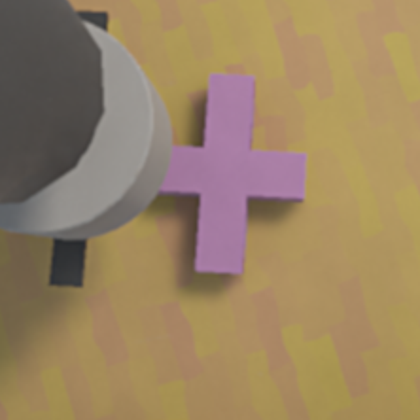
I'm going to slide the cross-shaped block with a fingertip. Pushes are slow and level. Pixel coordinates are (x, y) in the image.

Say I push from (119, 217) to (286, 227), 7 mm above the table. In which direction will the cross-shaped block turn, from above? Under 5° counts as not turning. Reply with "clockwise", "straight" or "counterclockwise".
counterclockwise
